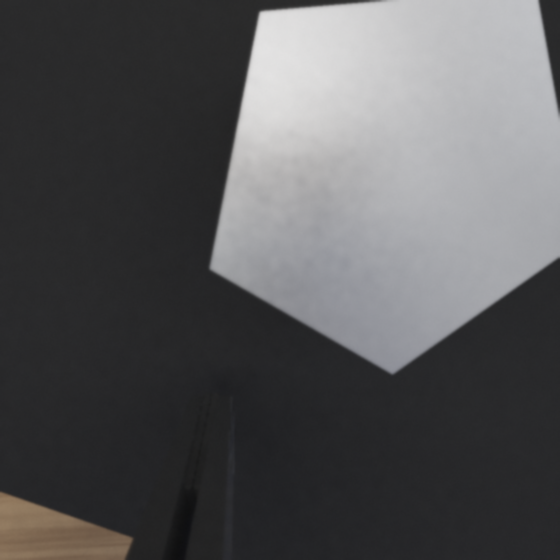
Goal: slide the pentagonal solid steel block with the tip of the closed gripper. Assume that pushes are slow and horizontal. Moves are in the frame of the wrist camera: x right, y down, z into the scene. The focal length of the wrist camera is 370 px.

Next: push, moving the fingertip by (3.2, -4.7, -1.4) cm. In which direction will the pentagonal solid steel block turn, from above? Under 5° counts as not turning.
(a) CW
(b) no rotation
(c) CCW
b

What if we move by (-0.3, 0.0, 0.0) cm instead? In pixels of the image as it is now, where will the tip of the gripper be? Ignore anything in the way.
(204, 408)

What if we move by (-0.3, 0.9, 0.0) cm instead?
(204, 438)
